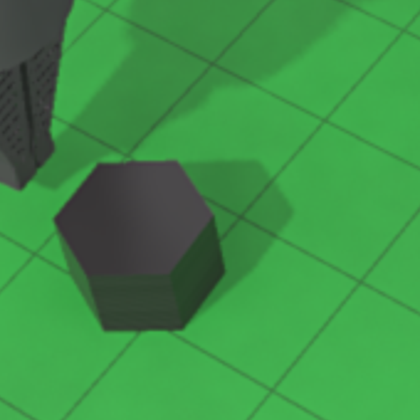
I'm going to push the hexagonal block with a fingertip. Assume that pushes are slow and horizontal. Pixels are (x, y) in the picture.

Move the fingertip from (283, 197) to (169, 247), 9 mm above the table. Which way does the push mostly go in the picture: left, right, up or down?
left

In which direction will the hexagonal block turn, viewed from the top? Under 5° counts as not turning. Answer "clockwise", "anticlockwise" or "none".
none
